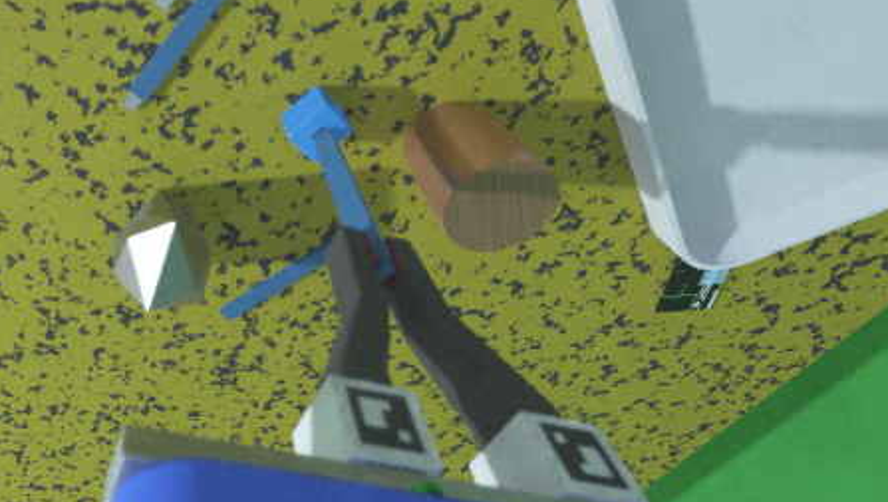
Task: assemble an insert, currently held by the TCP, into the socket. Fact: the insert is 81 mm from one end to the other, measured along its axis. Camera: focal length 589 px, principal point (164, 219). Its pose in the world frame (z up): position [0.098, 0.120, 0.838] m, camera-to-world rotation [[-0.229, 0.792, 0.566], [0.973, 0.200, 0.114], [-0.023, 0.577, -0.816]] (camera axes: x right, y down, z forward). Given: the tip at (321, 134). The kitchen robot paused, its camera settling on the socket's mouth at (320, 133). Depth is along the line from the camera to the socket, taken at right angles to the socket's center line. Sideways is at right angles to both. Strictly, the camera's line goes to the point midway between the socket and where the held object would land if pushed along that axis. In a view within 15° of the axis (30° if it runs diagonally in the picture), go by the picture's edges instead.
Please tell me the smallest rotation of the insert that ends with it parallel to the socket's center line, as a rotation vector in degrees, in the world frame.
[0, 0, 0]
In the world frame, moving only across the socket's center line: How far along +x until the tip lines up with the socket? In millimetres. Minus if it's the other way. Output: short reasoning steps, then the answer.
Move right ≈ -0.2 mm, along [-0.66, 0.75, 0.00]
Move to the far side ≈ -0.1 mm, along [0.75, 0.66, 0.00]
x: -0.2 × -0.66 + -0.1 × 0.75 = 0.1 mm
Answer: 0.1
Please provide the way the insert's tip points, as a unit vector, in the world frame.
[0.00, 0.00, -1.00]
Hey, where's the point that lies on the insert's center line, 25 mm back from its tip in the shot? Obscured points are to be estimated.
(335, 167)
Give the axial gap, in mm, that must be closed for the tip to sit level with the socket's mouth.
0.2 mm
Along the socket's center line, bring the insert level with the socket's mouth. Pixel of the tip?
(321, 133)
